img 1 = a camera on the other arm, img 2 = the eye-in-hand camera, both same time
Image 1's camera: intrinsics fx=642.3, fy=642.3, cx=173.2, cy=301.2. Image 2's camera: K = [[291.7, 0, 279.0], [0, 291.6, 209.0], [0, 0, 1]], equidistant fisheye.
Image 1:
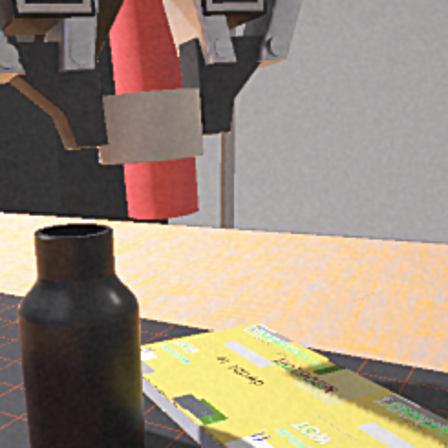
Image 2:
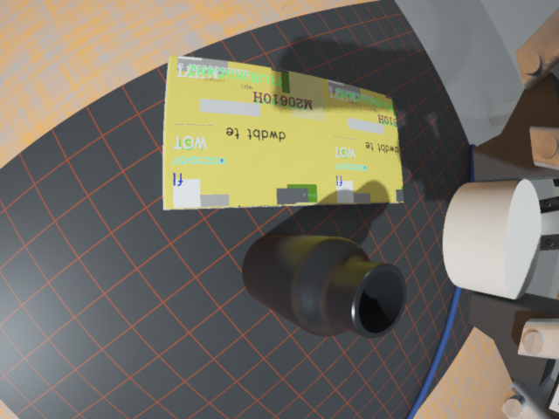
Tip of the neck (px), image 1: [73, 230]
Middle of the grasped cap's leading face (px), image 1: [152, 159]
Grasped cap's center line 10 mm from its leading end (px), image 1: [147, 114]
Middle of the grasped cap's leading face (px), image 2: [470, 235]
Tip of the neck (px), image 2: [382, 302]
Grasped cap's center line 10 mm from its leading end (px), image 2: [507, 238]
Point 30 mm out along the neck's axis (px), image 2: [493, 330]
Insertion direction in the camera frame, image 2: [-0.44, 0.04, 0.90]
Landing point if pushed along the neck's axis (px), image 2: [414, 234]
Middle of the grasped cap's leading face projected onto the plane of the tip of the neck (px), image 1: [154, 231]

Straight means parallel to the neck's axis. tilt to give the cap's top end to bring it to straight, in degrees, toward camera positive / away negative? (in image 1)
+2°

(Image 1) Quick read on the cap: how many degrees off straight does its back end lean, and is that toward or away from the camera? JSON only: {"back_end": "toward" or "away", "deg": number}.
{"back_end": "away", "deg": 2}

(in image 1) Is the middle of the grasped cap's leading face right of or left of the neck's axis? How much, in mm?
Right, 20 mm

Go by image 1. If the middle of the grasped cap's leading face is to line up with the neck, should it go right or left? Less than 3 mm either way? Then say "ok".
Left

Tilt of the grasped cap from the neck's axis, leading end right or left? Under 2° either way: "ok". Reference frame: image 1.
Right

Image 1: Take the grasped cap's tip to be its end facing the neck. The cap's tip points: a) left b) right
b

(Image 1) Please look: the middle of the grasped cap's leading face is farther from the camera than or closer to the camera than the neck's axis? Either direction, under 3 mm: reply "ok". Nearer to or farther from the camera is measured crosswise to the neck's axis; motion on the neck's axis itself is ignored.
Closer

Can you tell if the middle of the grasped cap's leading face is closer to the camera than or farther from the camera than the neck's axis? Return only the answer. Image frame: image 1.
Closer

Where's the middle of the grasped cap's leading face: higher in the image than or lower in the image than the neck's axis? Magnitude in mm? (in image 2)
Higher, 19 mm

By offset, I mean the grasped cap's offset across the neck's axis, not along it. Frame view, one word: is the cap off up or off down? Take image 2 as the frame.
up
